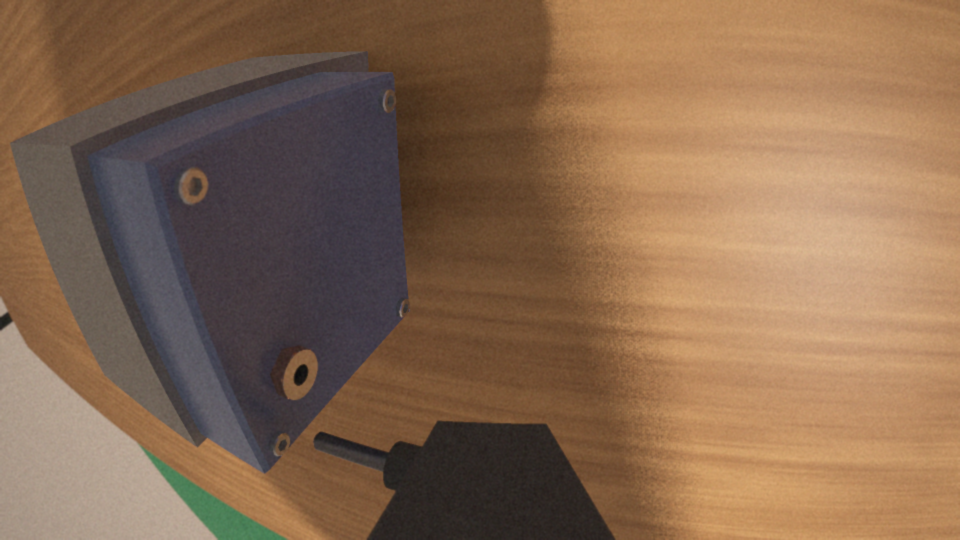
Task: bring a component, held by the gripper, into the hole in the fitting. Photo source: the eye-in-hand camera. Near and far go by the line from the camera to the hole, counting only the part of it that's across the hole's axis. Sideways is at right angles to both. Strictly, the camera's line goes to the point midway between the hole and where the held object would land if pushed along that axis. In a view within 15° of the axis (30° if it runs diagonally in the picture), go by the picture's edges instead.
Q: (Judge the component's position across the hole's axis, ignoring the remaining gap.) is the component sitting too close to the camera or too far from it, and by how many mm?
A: too far from the camera, 9.5 mm
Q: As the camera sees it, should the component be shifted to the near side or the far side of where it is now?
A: the near side
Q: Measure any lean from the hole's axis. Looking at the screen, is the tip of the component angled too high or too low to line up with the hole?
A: Too low
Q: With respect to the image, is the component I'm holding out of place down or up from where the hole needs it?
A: down
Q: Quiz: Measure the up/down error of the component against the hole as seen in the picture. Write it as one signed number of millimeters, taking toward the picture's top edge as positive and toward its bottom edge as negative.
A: -10.5 mm
